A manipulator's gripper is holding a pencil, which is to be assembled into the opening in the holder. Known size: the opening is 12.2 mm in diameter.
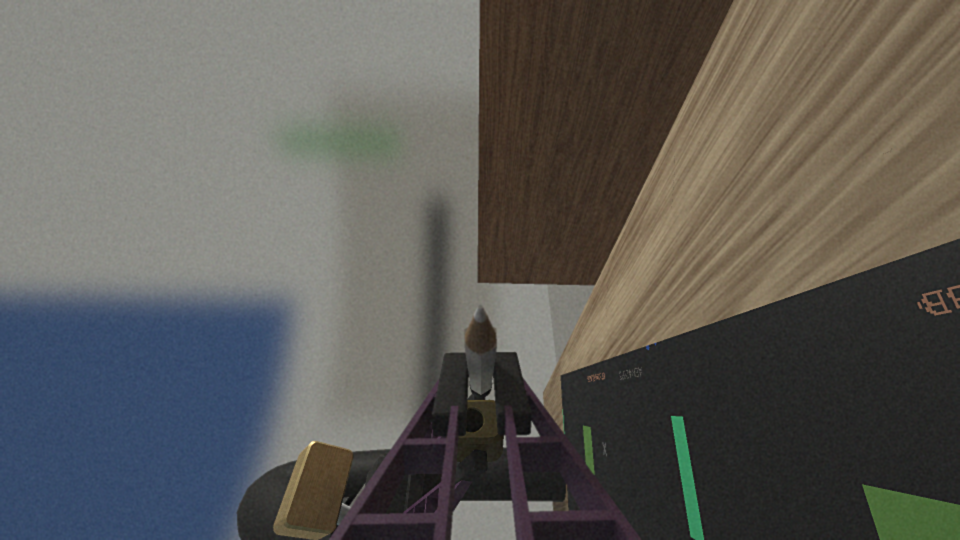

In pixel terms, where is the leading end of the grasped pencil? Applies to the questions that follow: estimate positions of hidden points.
[480, 386]

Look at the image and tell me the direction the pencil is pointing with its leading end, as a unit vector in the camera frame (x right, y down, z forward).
[0.00, 0.47, 0.88]

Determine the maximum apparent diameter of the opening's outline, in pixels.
24

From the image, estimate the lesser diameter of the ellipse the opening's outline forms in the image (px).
23

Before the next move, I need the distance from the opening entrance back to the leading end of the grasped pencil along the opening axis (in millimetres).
29.2

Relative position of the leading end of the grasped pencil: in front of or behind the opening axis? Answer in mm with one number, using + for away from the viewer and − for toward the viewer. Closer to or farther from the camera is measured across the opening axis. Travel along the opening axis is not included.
1.4

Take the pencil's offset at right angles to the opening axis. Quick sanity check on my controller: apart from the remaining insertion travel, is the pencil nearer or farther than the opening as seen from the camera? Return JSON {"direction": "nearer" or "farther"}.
{"direction": "farther"}

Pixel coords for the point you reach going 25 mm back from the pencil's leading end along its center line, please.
[480, 375]

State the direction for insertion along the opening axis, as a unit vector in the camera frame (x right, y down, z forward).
[0.01, 0.75, 0.66]

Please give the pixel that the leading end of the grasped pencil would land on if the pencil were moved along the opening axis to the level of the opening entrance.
[481, 416]

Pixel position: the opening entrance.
[471, 419]

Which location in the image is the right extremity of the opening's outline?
[483, 419]

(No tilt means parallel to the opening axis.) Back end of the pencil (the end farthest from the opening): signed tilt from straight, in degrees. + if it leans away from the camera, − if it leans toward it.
-20.5°

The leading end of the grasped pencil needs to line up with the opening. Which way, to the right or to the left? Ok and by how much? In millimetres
5.0 mm left

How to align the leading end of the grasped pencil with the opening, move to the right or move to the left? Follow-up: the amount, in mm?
5.0 mm left
